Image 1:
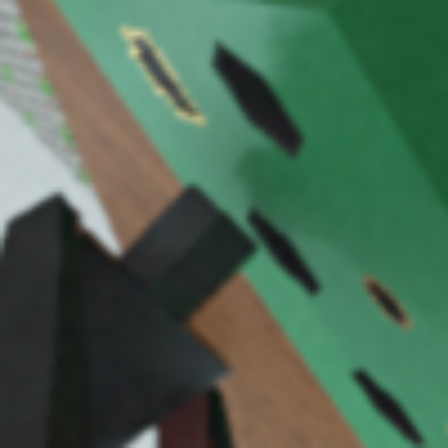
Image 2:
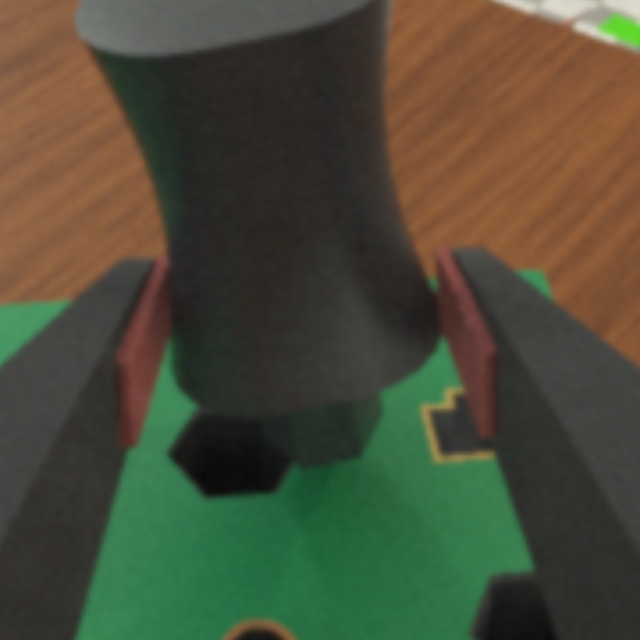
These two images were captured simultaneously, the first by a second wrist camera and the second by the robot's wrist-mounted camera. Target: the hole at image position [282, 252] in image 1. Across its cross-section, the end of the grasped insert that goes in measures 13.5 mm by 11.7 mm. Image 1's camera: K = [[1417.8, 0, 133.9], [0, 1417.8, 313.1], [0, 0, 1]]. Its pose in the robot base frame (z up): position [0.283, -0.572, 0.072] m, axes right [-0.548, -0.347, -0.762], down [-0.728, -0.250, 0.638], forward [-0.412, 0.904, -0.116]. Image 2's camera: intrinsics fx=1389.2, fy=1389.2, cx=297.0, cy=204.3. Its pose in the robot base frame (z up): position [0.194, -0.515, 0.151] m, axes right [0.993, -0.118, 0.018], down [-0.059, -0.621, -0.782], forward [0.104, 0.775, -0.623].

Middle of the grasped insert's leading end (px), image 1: [226, 215]
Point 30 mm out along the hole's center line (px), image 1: [107, 401]
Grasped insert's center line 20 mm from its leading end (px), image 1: [116, 329]
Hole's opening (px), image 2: [235, 448]
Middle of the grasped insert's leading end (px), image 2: [325, 430]
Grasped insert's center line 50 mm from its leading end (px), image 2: [242, 27]
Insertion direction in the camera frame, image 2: [-0.02, 0.78, 0.62]
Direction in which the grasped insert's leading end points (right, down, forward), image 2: [0.16, 0.83, 0.54]
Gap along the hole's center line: 0.0037 m
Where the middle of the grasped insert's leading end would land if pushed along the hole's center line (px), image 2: [324, 452]
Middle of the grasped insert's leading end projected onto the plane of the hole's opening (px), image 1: [249, 197]
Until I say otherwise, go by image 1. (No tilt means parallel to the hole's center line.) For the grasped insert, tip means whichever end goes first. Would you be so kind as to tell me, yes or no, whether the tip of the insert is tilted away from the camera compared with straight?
No
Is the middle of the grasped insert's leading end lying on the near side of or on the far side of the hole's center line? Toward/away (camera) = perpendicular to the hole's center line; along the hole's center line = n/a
Near side
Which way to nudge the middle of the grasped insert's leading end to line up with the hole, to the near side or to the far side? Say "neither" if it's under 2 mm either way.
Far side
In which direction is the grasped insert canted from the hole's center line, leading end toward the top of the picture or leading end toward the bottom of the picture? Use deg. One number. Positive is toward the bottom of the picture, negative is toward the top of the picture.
-6
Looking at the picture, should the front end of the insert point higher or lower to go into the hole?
lower
